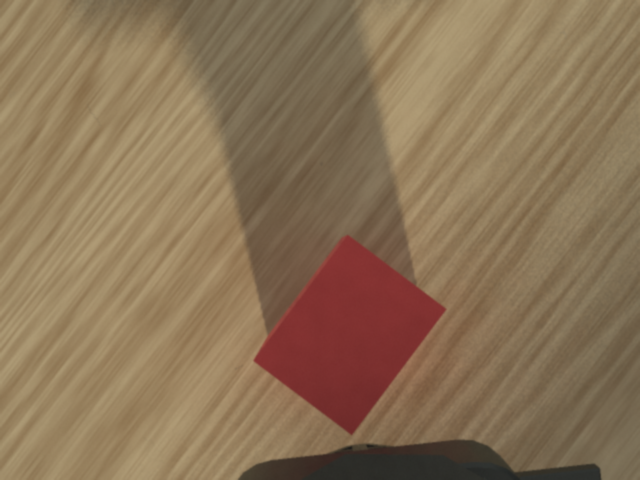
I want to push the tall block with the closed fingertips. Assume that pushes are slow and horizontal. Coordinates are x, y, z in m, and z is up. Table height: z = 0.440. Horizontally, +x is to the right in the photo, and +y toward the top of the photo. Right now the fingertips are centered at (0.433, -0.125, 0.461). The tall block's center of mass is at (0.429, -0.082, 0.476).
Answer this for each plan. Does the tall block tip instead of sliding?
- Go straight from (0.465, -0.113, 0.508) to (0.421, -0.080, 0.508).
Yes.
